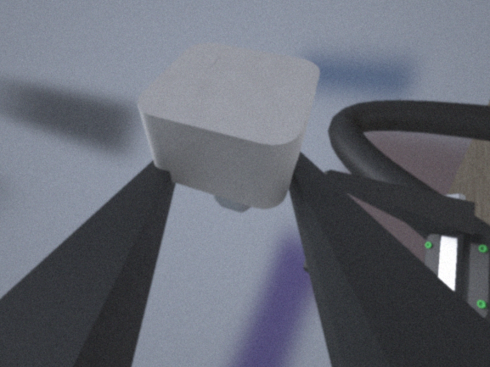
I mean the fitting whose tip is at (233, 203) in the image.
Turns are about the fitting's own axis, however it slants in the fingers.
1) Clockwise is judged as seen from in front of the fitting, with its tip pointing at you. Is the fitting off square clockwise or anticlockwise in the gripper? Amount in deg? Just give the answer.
21° anticlockwise
